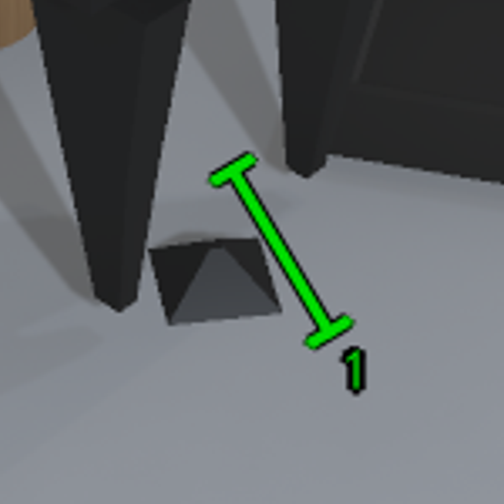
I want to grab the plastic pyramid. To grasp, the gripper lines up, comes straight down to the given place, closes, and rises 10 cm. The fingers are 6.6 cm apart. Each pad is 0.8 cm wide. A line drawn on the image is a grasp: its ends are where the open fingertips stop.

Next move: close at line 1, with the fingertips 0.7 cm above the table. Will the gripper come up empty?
Yes.
